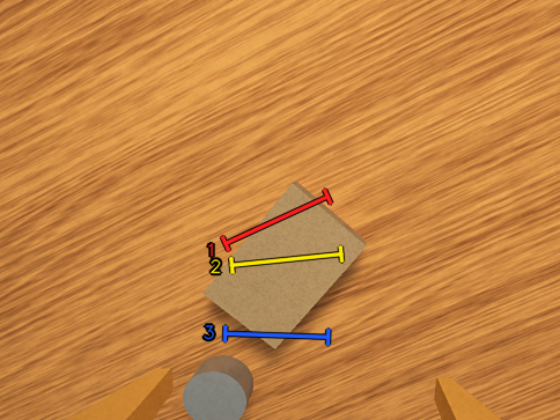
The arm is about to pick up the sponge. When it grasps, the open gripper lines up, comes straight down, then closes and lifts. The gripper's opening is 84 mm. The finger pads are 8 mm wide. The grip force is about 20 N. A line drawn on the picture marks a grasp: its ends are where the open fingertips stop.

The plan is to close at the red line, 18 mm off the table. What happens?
It slips out as the fingers close.
